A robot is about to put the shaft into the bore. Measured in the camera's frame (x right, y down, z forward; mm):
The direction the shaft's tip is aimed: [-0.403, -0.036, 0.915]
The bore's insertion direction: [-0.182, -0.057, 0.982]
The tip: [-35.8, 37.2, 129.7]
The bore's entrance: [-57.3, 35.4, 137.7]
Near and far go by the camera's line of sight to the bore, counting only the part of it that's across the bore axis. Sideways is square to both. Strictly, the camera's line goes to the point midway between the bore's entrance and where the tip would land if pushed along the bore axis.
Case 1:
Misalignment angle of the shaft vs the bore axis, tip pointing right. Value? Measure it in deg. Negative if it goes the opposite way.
-11

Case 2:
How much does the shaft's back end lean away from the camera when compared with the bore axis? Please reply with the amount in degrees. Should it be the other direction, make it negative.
-7

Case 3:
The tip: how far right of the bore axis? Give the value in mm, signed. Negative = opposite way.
18.2
